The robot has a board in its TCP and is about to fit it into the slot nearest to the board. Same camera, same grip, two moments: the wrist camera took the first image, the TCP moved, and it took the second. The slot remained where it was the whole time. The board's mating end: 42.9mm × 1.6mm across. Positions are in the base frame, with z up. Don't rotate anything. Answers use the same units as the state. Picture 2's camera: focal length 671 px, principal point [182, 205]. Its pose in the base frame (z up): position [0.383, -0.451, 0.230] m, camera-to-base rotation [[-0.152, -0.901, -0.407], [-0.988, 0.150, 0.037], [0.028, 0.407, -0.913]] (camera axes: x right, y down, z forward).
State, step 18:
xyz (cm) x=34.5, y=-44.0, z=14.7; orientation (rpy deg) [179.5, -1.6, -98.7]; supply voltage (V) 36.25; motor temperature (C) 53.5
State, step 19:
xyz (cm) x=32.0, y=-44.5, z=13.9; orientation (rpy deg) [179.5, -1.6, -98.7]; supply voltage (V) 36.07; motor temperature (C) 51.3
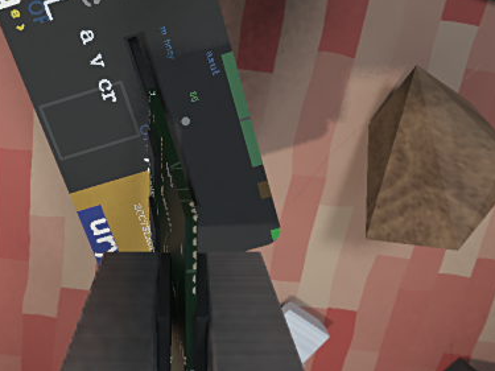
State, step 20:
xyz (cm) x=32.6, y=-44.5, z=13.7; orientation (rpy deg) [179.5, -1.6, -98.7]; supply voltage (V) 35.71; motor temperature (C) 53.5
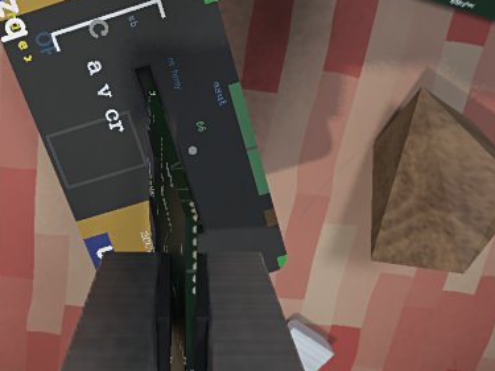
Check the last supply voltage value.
35.71 V
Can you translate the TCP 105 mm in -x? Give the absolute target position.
x=22.1, y=-44.5, z=13.7
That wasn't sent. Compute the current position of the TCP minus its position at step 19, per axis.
x=0.6, y=0.0, z=-0.2
